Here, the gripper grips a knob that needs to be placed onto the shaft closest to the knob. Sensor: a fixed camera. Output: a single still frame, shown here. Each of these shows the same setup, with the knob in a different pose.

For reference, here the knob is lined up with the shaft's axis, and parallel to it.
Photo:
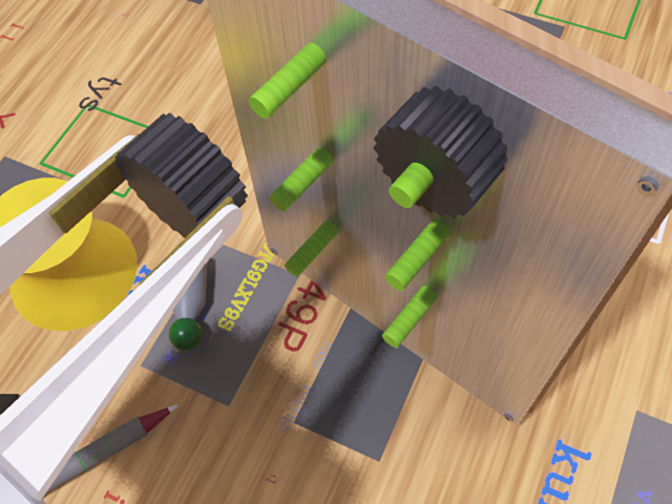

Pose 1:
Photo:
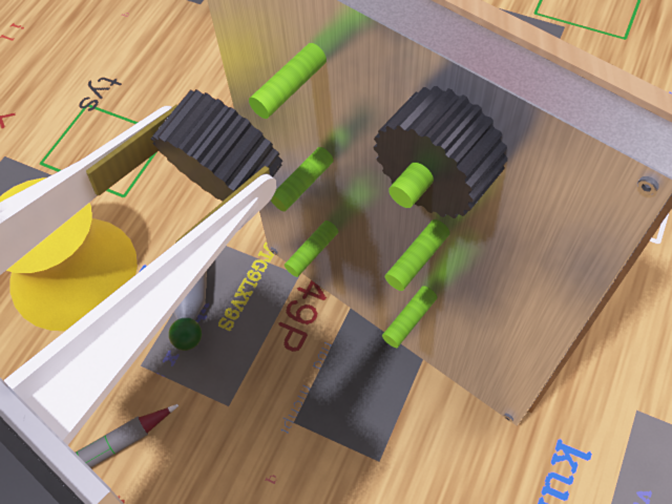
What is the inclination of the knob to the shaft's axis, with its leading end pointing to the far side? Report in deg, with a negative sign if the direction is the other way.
-7.9

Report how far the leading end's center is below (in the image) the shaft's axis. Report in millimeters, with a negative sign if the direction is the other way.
-0.1

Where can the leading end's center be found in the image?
x=235, y=129

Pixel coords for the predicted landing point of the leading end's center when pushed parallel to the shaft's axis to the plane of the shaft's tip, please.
x=260, y=106

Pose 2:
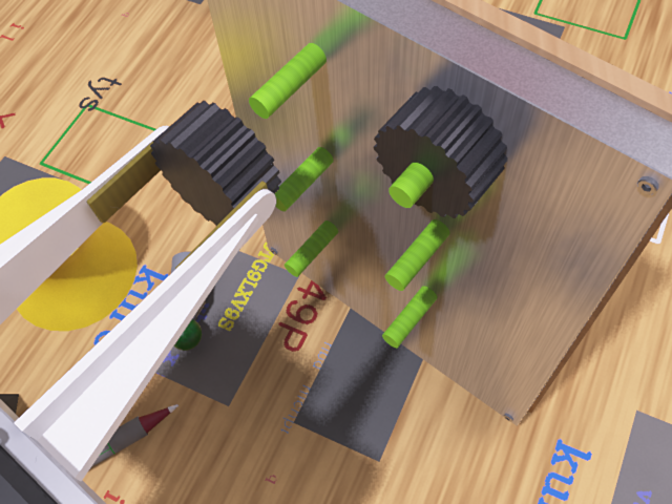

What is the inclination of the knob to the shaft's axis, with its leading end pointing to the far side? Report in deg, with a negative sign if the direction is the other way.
+1.2

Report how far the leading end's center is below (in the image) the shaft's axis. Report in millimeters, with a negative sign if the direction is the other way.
+4.1

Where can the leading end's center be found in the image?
x=236, y=148

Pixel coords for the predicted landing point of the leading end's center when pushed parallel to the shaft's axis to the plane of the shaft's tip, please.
x=270, y=116

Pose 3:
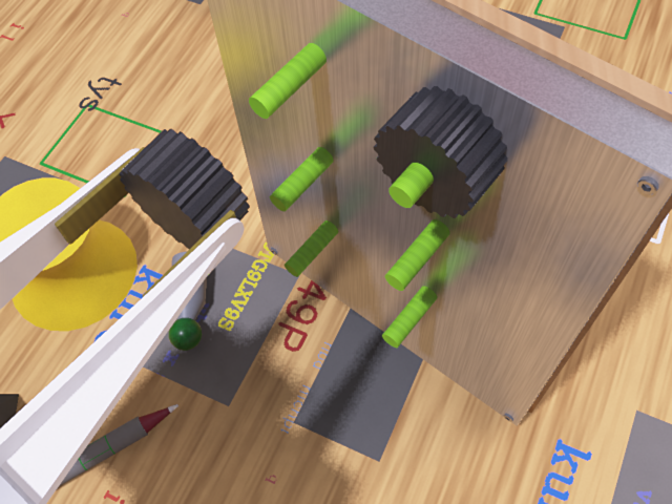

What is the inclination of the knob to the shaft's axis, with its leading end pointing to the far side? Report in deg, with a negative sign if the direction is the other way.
0.0

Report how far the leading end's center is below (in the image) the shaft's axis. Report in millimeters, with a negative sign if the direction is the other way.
+3.0

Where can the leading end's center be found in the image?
x=205, y=172

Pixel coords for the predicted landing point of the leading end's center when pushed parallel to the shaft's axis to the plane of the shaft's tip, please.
x=261, y=119

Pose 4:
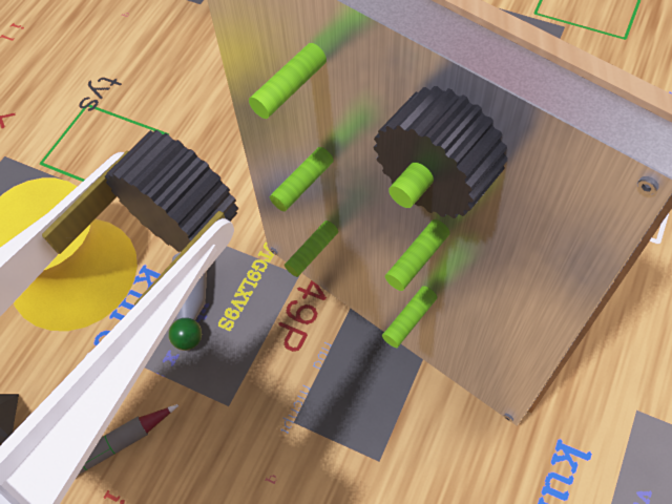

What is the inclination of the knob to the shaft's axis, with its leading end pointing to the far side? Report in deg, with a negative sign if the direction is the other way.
-0.8

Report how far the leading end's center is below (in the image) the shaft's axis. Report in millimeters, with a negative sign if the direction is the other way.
+0.9

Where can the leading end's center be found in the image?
x=192, y=174

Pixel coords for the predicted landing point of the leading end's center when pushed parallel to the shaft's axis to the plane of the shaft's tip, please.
x=258, y=112

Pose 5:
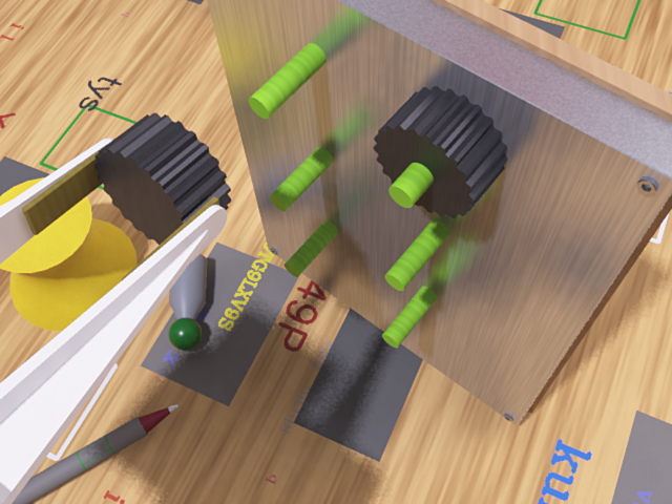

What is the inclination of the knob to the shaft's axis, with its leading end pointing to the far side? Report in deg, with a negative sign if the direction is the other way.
+9.5

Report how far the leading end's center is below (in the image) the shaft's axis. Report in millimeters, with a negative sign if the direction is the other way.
-2.5

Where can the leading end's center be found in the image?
x=185, y=165

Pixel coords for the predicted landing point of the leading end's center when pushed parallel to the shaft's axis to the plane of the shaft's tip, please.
x=255, y=99
